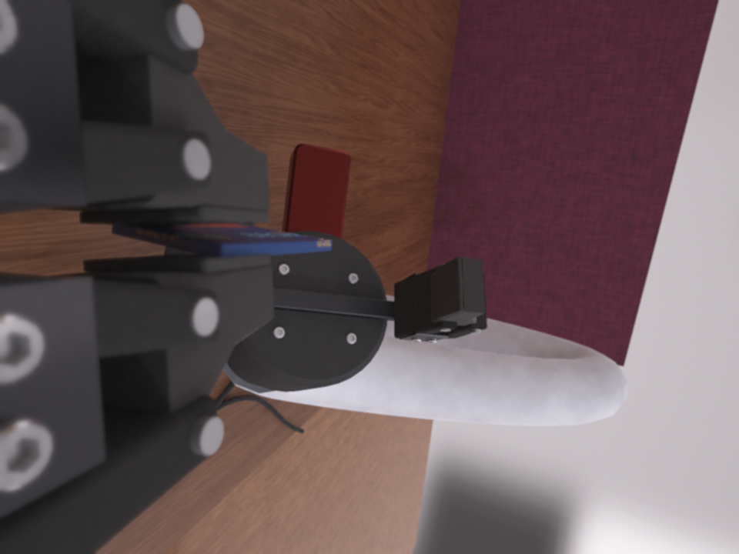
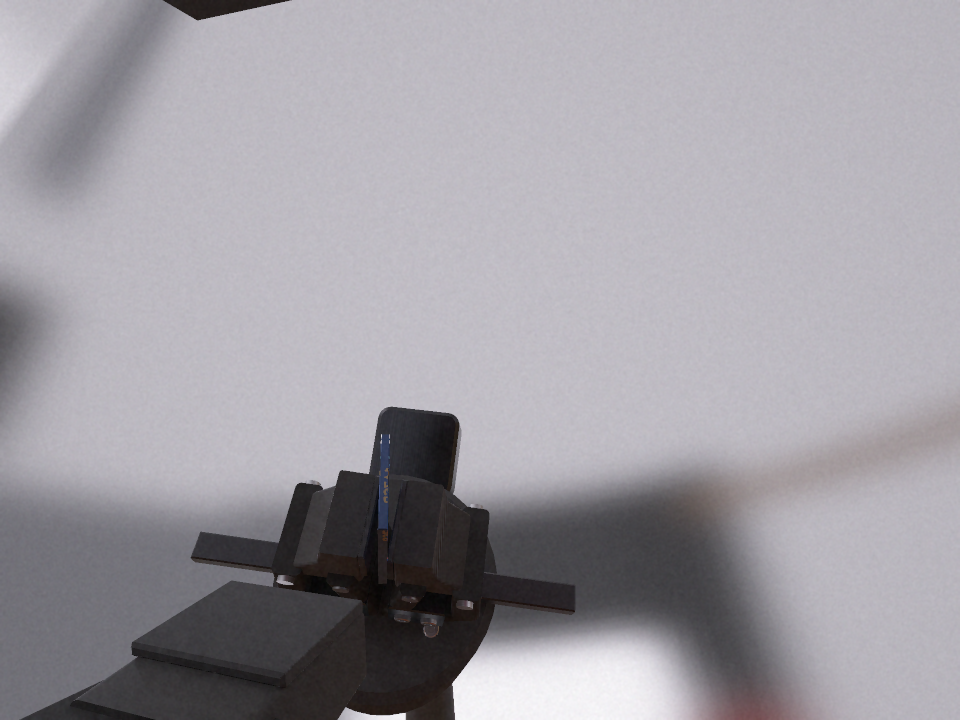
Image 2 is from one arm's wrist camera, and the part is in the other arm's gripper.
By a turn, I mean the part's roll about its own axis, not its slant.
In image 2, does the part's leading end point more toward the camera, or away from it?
Toward
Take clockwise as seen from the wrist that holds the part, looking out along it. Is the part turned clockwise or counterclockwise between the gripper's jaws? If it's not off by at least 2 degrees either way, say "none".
Clockwise
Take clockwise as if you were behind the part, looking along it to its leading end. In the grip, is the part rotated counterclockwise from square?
No
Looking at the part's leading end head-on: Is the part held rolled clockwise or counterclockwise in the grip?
Counterclockwise
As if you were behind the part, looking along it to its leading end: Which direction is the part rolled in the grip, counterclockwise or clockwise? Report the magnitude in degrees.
Clockwise, 10 degrees
